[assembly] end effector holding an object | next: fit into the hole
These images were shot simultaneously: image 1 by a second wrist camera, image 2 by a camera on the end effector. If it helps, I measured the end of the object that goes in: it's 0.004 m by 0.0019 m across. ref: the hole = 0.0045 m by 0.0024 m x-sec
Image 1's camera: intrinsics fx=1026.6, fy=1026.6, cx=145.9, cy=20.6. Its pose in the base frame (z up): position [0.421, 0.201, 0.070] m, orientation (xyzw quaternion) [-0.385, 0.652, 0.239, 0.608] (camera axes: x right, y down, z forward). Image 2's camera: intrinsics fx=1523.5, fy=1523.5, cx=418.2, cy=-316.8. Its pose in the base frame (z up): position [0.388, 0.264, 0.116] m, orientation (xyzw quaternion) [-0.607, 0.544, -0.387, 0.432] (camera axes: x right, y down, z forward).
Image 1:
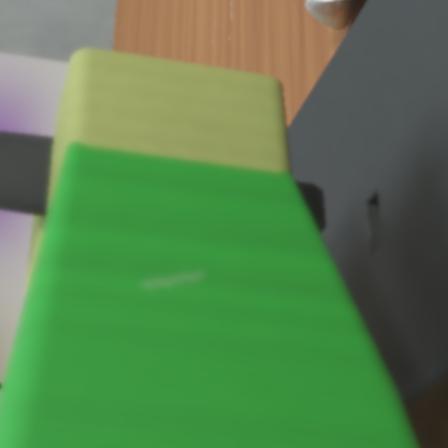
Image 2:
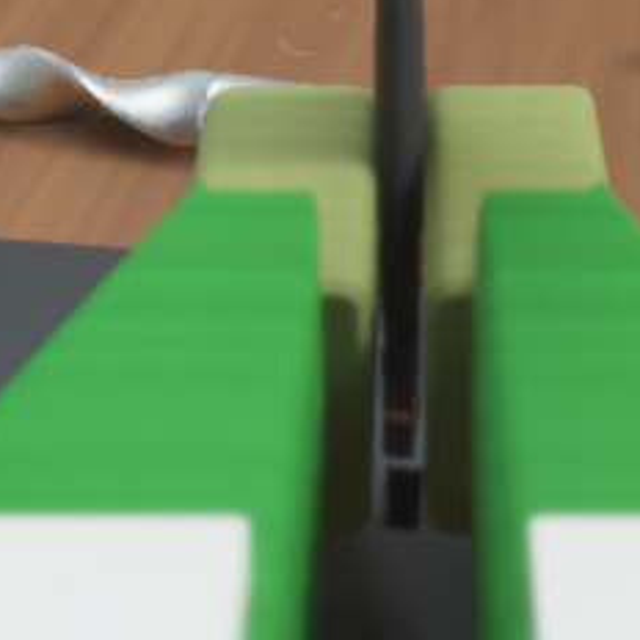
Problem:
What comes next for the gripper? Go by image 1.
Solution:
It's lined up and straight, so push it straight in.

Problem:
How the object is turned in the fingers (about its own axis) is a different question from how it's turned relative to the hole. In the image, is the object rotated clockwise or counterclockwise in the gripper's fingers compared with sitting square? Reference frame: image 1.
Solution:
clockwise

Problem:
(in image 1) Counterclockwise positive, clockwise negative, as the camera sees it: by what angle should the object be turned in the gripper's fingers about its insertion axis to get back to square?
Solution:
6°

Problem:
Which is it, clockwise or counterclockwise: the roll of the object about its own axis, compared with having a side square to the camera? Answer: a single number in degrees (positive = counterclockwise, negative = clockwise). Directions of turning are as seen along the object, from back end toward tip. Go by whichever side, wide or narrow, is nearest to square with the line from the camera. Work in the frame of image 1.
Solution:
29
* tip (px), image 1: (321, 212)
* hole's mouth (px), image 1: (373, 221)
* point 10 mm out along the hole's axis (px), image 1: (256, 206)
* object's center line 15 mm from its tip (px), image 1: (141, 188)
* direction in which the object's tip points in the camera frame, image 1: [0.98, 0.16, 0.15]
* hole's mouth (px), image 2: (401, 496)
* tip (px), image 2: (402, 437)
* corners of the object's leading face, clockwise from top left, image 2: (393, 416), (417, 418), (411, 460), (386, 457)
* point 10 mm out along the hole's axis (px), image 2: (400, 368)
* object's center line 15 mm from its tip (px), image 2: (400, 235)
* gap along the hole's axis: 4.5 mm
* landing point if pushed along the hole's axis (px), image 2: (402, 494)
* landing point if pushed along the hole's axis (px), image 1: (373, 219)

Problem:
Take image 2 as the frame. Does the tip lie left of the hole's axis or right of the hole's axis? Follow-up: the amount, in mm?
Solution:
0.1 mm right
